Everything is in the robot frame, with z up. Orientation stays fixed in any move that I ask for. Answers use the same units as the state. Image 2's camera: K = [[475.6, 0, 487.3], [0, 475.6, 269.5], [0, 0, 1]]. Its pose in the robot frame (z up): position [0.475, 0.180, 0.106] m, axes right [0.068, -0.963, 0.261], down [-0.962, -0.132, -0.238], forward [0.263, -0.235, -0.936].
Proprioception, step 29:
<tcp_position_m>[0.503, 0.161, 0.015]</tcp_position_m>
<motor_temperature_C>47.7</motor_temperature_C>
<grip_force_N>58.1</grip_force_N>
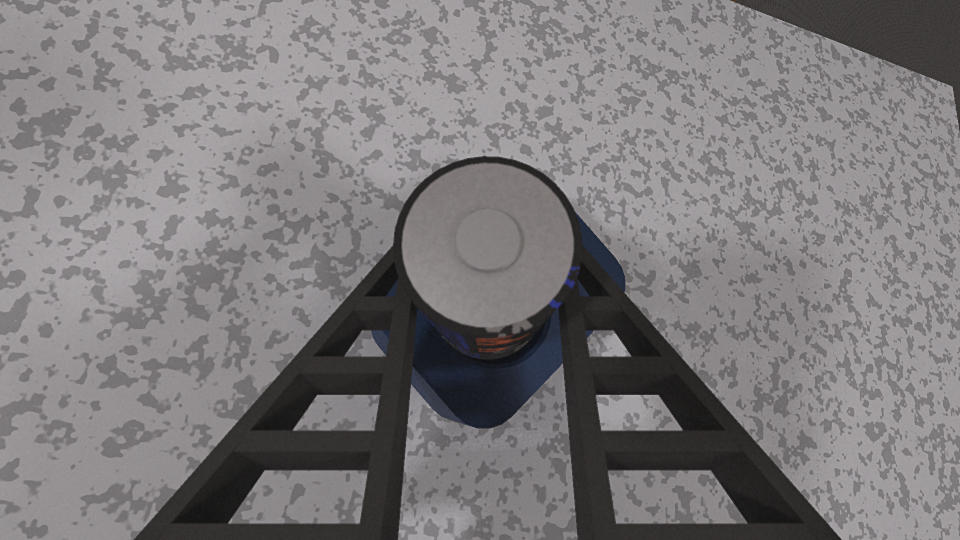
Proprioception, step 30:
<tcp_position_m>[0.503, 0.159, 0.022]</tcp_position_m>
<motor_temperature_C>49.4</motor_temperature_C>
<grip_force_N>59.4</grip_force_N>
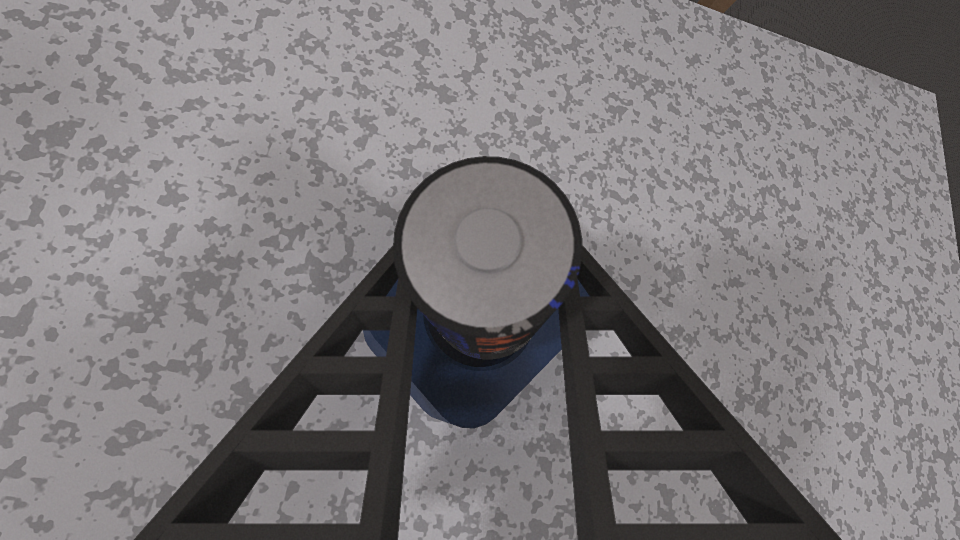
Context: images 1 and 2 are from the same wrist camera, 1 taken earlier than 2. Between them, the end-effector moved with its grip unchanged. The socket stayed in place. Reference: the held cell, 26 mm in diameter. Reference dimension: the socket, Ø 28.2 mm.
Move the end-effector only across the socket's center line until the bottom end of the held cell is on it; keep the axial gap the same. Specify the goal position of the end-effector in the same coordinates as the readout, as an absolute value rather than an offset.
[0.503, 0.158, 0.022]
